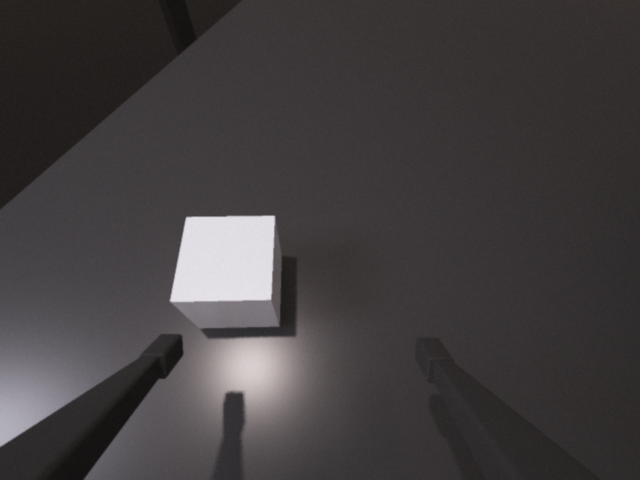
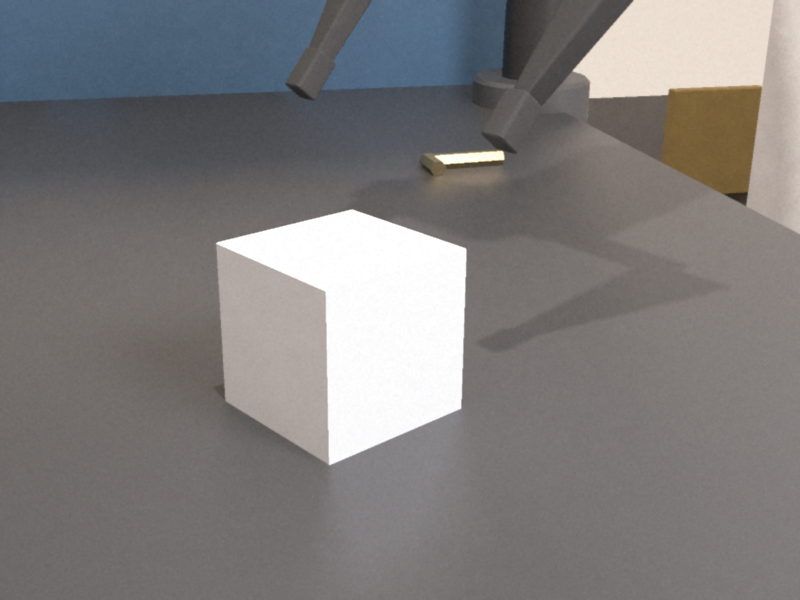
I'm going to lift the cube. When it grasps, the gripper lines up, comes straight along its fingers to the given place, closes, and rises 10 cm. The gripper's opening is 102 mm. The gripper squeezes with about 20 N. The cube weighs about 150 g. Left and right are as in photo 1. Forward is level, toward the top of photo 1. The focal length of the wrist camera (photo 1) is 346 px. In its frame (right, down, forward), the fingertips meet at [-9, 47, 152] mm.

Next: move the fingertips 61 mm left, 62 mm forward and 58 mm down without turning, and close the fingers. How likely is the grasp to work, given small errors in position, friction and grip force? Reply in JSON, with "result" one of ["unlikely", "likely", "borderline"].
{"result": "likely"}

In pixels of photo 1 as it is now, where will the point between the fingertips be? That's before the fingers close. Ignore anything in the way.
[214, 270]

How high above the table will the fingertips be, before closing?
23 mm

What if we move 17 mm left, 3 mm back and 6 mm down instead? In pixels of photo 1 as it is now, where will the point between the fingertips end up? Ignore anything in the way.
[262, 356]

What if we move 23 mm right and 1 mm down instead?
[351, 347]

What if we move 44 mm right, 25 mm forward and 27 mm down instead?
[383, 311]

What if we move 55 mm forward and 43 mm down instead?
[304, 272]
